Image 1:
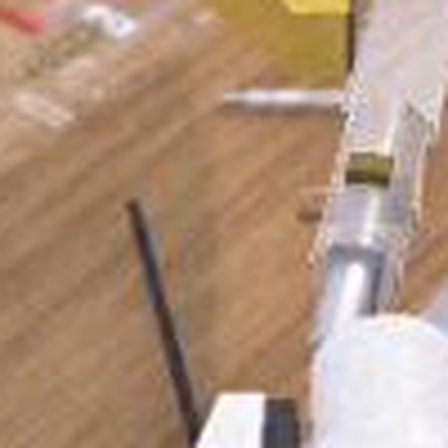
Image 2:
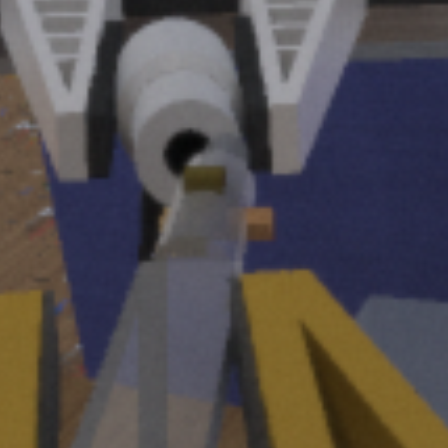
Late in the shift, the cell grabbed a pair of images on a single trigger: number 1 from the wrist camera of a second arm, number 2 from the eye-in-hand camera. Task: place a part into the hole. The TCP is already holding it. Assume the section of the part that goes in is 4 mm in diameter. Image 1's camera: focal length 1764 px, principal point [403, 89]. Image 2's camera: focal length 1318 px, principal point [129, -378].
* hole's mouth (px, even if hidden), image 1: [387, 371]
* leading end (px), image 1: [335, 358]
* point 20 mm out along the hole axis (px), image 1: [371, 179]
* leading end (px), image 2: [227, 154]
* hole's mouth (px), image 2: [189, 154]
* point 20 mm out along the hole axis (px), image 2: [207, 250]
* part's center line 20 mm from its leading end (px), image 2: [200, 250]
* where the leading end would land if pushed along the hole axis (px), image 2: [226, 149]
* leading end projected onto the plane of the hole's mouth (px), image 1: [335, 370]
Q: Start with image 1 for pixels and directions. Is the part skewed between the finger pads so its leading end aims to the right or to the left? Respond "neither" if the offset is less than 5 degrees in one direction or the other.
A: left
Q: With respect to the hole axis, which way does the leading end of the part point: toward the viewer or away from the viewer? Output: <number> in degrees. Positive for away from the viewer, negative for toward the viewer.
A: +0.1
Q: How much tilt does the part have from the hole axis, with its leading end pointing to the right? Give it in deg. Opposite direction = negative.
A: -11.3
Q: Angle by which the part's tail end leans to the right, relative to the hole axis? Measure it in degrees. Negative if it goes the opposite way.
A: +11.3
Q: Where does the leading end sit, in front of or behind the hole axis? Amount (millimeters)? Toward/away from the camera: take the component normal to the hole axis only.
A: 0.3 mm in front
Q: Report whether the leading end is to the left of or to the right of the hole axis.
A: left
